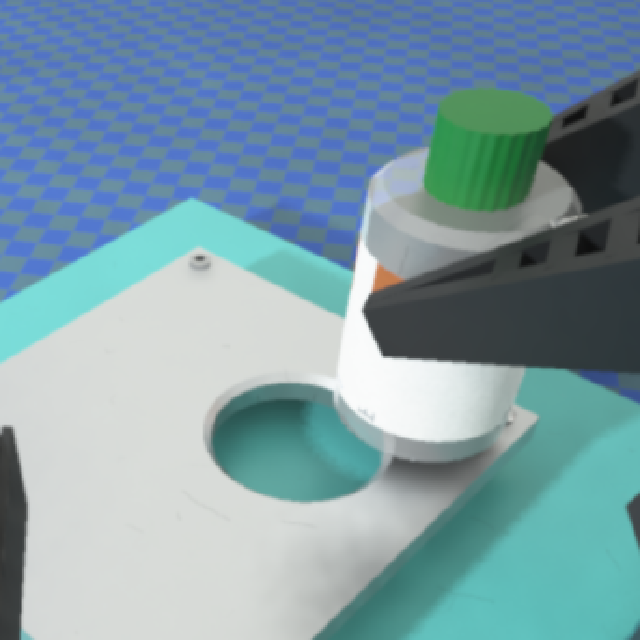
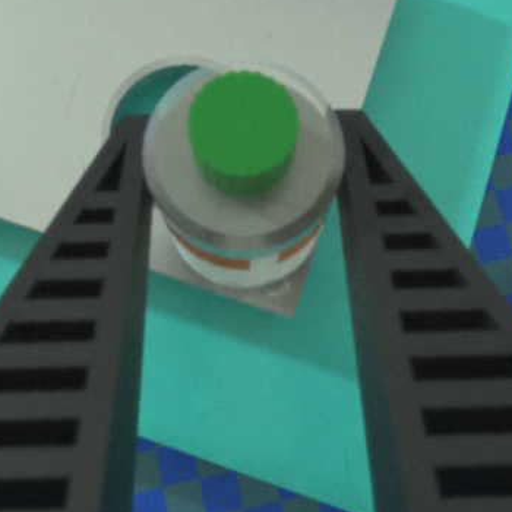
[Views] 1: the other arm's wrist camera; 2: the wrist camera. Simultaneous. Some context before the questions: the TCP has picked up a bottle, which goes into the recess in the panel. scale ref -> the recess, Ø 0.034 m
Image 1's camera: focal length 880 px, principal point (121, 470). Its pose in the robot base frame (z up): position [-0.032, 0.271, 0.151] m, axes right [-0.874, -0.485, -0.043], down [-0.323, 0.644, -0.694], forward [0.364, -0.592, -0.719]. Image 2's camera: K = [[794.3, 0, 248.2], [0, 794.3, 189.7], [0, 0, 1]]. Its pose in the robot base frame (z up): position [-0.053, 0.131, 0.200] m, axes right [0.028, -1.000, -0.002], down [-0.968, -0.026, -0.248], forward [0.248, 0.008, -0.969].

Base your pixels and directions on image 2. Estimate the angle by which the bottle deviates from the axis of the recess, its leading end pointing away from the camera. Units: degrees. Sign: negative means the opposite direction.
0
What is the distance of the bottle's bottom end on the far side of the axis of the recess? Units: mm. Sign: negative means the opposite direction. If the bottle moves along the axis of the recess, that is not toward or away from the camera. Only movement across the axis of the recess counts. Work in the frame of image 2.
-21
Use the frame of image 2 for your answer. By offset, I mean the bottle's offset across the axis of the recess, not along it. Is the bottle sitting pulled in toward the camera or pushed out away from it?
Pulled in toward the camera, 21 mm.
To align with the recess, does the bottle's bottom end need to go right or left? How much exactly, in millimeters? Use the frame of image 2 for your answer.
10 mm left
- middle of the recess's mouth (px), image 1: (297, 432)
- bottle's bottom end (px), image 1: (416, 410)
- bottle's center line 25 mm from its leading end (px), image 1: (444, 305)
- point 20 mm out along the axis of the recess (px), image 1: (308, 352)
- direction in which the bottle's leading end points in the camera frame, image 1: [0.05, 0.70, 0.72]
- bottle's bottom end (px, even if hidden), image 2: (244, 214)
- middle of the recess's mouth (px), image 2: (183, 131)
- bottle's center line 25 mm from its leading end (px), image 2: (244, 184)
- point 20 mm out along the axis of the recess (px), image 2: (175, 100)
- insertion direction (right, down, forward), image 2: [0.00, 0.25, 0.97]
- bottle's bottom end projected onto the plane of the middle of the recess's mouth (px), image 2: (244, 216)
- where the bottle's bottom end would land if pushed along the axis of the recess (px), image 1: (414, 417)
